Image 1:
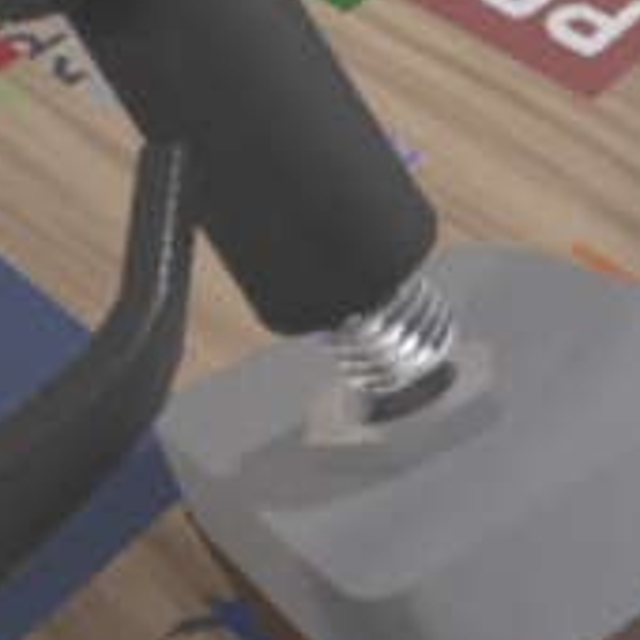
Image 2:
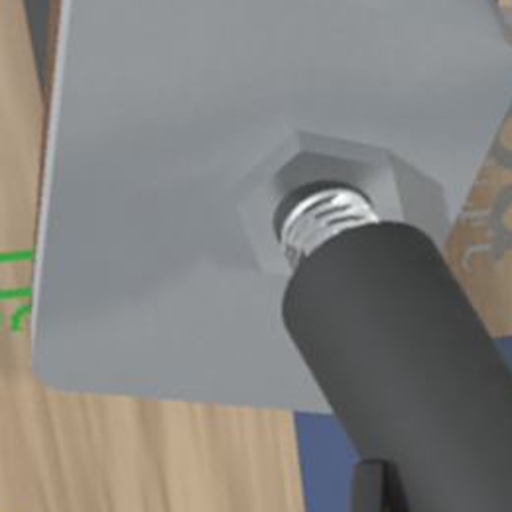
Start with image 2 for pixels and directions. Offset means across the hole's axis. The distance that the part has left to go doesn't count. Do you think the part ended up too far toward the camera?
Yes
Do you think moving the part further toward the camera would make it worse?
Yes
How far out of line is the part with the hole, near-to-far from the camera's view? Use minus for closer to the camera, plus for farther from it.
-3.5 mm
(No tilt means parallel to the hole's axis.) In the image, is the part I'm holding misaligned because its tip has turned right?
No
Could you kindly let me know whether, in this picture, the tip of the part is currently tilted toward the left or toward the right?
The tip is tilted toward the left.
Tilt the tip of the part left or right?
Right
